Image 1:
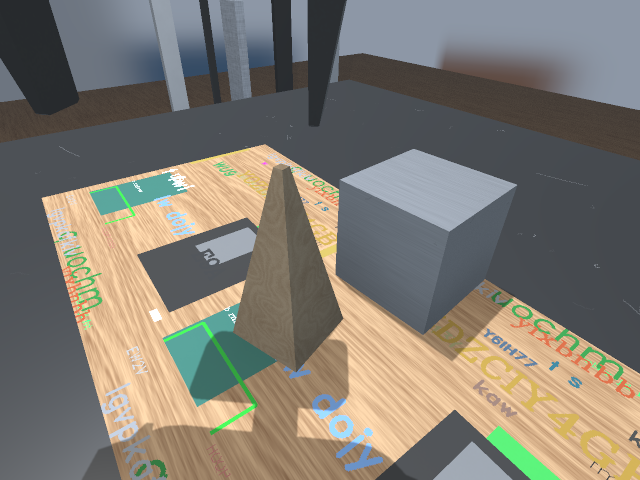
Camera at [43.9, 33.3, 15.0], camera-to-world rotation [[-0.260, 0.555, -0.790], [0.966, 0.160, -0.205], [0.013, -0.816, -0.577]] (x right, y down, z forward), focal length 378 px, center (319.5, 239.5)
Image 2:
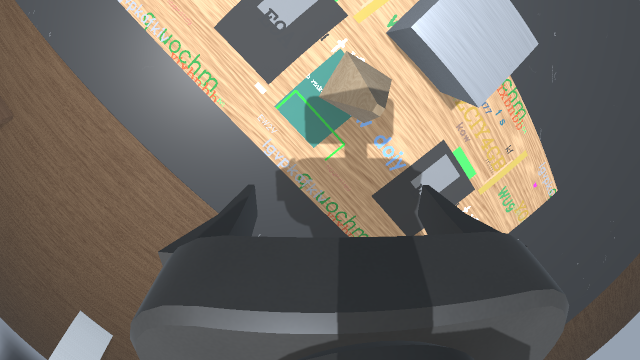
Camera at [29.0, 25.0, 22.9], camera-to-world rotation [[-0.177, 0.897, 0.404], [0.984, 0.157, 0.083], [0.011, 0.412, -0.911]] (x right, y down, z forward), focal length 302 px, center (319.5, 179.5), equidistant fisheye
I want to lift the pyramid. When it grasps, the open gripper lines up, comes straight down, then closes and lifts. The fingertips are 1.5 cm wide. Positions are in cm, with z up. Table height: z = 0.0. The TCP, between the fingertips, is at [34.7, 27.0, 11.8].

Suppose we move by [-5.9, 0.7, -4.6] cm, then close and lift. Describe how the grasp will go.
The fingers miss it, and close on air.

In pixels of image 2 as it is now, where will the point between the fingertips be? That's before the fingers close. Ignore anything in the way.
[370, 57]

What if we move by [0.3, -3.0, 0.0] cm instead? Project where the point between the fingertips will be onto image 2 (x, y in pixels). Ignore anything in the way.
[266, 195]

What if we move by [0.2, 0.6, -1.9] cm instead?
[348, 187]

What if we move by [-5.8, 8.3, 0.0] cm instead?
[542, 111]

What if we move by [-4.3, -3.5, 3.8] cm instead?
[244, 96]
